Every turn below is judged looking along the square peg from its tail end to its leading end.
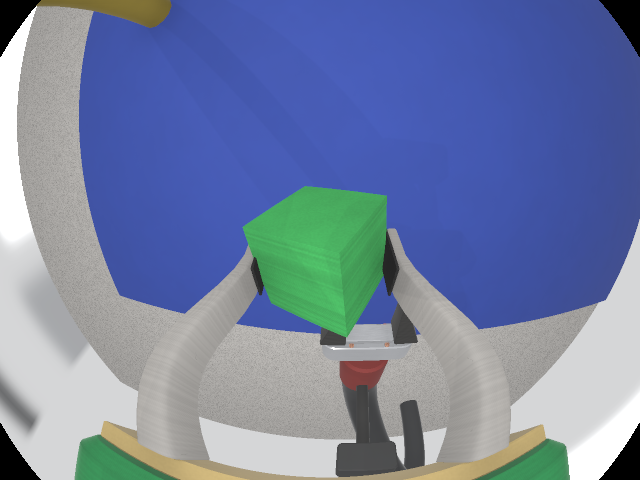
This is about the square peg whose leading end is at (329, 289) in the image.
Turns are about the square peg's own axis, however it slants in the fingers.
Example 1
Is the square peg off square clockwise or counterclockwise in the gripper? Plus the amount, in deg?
31 degrees clockwise
